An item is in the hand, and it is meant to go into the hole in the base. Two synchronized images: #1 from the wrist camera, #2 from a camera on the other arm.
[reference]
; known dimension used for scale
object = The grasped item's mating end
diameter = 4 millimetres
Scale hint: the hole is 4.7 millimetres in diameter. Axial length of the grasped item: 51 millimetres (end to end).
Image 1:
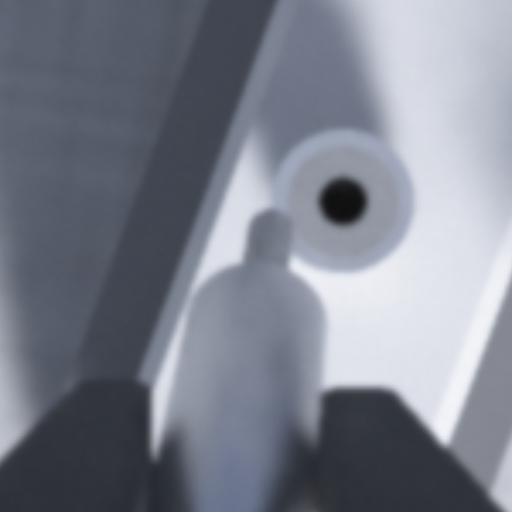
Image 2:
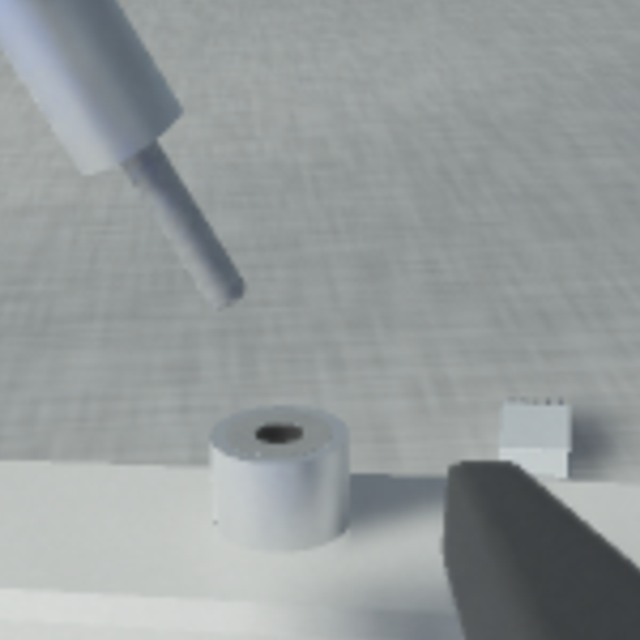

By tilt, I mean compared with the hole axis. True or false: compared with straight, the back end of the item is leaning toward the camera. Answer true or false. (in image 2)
true
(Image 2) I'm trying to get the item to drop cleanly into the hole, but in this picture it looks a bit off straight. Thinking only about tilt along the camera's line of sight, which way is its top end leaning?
Toward the camera
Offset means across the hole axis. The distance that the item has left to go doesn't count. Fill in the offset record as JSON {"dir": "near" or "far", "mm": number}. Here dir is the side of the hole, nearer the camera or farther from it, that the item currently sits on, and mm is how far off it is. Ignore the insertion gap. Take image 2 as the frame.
{"dir": "far", "mm": 5.8}
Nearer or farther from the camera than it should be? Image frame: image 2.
farther
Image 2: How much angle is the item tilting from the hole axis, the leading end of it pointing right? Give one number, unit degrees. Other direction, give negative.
+28
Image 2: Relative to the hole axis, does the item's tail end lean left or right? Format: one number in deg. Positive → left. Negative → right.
+28
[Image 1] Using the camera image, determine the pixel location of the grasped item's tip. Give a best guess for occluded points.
[271, 227]
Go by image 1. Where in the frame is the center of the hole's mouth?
[343, 201]
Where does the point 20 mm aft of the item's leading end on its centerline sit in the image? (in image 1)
[255, 337]
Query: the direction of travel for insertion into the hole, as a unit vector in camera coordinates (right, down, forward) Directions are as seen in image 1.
[0.04, -0.01, 1.00]
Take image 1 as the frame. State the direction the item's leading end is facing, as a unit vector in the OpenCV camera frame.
[0.09, -0.47, 0.88]
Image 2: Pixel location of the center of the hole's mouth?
[279, 433]
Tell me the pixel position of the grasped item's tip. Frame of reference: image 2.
[231, 300]
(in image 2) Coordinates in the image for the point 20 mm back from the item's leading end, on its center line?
[120, 122]
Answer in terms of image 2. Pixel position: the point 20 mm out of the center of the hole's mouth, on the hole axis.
[271, 230]
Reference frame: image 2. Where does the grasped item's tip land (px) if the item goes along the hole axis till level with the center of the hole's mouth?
[236, 410]
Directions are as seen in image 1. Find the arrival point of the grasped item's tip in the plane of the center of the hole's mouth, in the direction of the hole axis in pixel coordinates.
[272, 233]
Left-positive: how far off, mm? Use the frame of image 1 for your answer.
6.4 mm
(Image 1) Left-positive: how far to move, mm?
-6.4 mm
